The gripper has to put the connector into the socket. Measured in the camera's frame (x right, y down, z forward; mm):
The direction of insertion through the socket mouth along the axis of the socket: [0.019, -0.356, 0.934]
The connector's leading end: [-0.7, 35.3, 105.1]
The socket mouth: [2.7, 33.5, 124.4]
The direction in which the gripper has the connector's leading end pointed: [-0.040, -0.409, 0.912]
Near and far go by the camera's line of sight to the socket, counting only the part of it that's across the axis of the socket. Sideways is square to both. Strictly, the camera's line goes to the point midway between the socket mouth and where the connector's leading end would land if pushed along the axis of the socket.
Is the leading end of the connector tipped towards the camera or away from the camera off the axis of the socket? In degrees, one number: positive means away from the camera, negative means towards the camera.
-3.3

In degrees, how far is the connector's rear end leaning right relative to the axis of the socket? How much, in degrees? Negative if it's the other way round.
3.4

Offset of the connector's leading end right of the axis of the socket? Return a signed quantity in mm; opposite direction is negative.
-3.1

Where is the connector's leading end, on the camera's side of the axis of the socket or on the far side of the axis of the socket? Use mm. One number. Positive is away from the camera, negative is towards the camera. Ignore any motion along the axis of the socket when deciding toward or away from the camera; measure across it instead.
-5.2
